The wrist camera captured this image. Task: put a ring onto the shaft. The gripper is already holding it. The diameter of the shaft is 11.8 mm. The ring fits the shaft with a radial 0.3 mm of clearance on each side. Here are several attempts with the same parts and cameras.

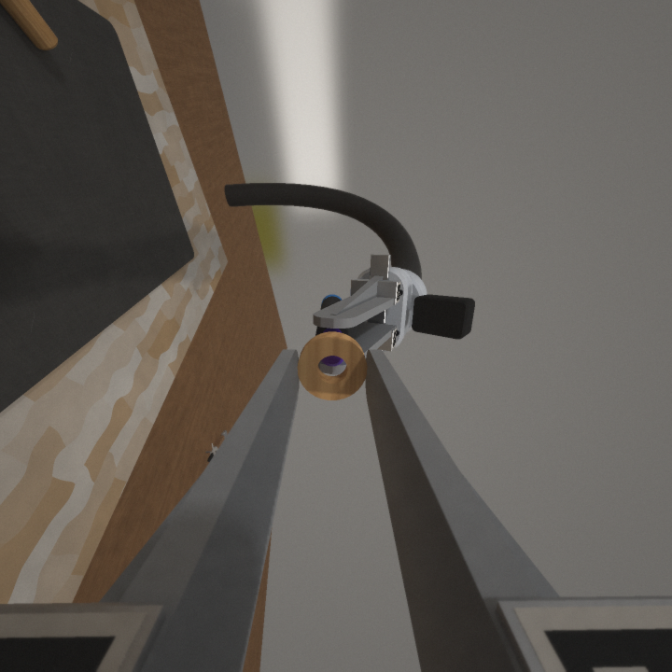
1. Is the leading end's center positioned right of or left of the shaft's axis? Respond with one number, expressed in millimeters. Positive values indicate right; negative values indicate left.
0.0
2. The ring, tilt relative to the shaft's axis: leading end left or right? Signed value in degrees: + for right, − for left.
0
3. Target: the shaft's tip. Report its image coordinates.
(332, 356)
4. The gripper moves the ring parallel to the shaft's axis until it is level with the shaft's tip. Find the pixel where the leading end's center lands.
(332, 356)
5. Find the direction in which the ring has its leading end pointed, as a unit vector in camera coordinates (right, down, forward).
[-0.01, -0.31, 0.95]

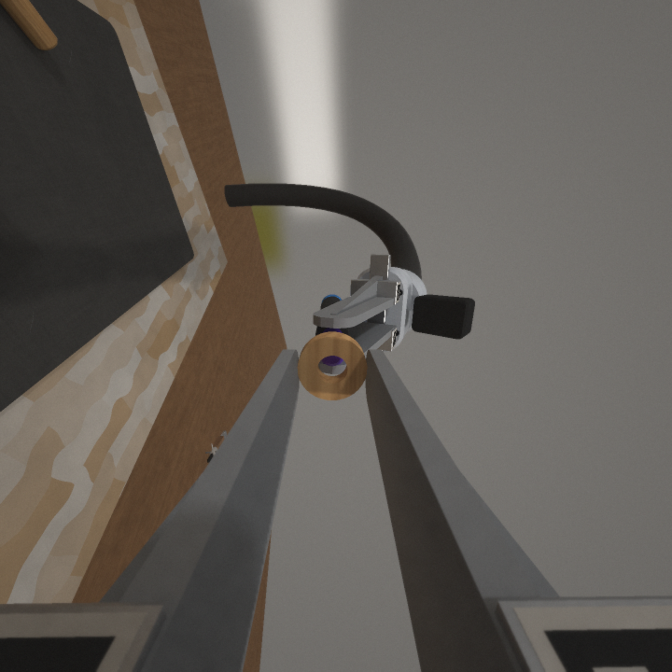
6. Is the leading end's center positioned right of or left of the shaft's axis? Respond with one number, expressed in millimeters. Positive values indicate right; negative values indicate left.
0.0
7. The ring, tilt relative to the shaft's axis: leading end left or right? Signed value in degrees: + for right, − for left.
0
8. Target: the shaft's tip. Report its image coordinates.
(332, 356)
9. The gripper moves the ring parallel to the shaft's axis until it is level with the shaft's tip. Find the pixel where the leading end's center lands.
(332, 356)
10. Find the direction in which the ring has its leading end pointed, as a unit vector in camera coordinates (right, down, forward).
[-0.01, -0.31, 0.95]

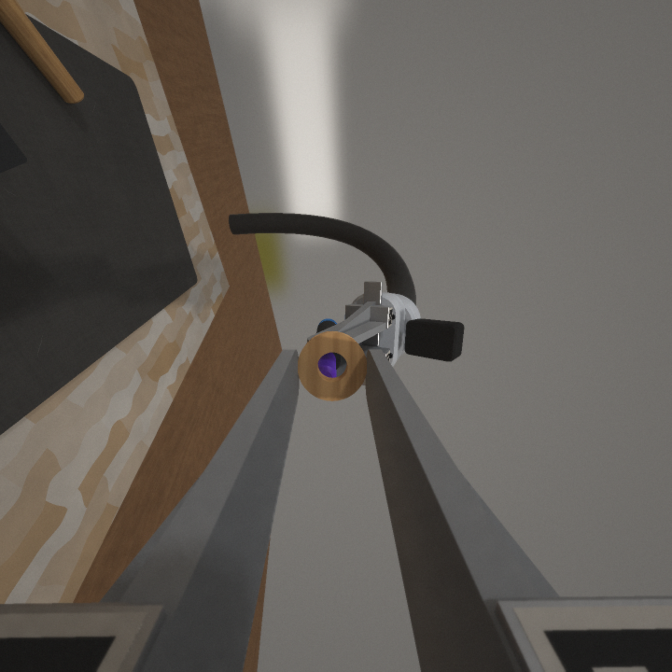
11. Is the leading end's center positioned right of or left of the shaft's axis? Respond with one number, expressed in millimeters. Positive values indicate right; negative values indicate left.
3.3
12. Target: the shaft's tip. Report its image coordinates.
(324, 378)
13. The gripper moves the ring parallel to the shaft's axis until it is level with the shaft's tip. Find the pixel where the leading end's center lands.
(332, 355)
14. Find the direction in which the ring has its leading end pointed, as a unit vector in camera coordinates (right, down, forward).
[-0.01, -0.11, 0.99]

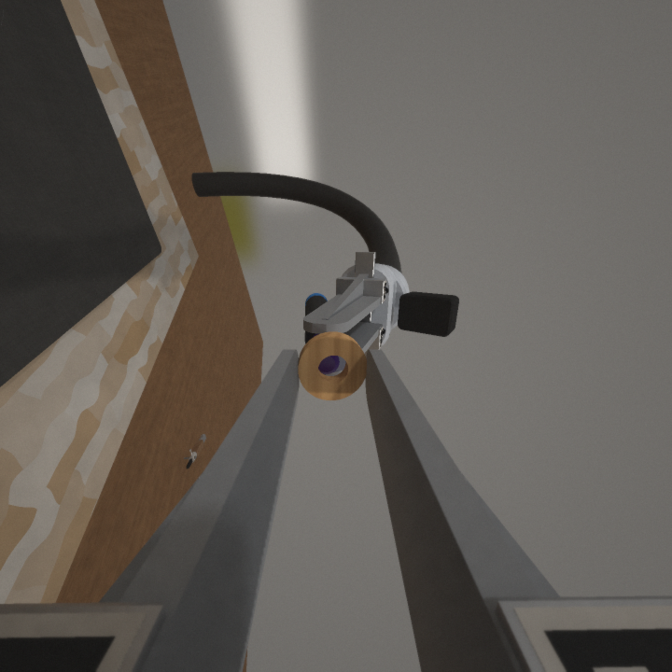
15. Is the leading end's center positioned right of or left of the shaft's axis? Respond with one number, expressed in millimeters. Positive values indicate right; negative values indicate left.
2.2
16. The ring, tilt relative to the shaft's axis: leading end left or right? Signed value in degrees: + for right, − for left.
-2
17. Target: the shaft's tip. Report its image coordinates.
(326, 364)
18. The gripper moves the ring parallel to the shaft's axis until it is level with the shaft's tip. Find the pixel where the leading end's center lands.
(331, 362)
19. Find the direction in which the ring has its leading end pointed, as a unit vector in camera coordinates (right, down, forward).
[-0.12, -0.29, 0.95]
